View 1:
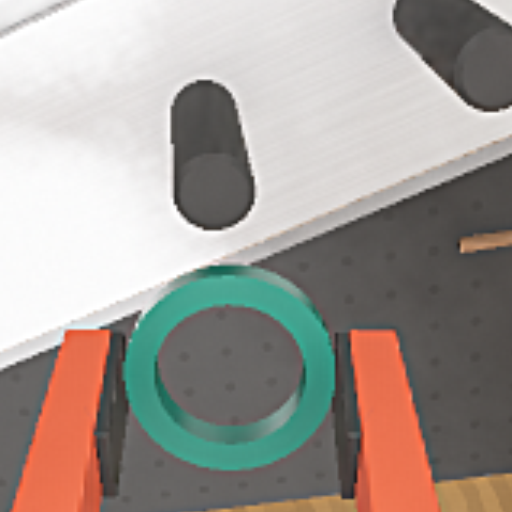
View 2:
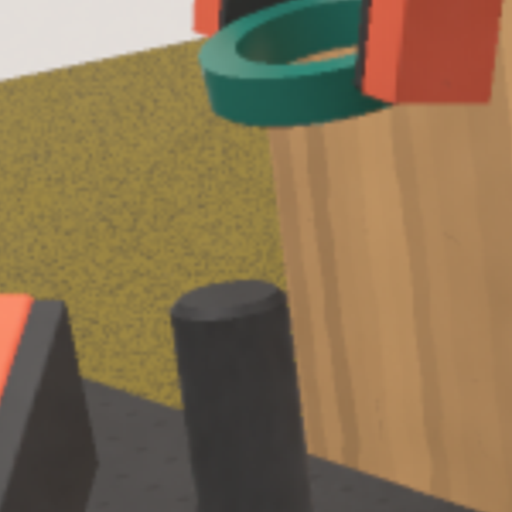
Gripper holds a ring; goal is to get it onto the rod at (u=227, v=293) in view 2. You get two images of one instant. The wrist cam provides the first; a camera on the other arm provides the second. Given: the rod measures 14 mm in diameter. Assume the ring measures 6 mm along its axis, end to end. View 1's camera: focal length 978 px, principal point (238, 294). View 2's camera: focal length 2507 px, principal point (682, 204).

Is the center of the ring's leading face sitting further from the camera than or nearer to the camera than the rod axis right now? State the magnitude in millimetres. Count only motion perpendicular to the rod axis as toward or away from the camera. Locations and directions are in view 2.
10 mm further
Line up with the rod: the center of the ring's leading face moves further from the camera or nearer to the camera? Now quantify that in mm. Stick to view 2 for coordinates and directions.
10 mm nearer
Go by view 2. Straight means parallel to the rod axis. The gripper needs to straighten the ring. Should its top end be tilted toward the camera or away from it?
away
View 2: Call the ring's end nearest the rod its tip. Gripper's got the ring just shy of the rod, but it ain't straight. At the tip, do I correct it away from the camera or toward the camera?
Toward
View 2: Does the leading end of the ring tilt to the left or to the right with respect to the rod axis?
Right
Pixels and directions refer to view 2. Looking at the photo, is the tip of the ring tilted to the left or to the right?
To the right.
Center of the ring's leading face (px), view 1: (230, 360)
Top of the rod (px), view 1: (214, 194)
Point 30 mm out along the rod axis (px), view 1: (224, 272)
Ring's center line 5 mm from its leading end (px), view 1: (230, 372)
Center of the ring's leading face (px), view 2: (338, 78)
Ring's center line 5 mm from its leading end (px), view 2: (329, 39)
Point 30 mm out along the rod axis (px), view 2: (195, 46)
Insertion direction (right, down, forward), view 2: [0.08, 0.97, 0.24]
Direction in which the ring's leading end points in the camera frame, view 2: [0.16, 0.91, 0.39]
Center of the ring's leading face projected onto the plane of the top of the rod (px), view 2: (359, 257)
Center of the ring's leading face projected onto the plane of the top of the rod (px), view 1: (222, 294)
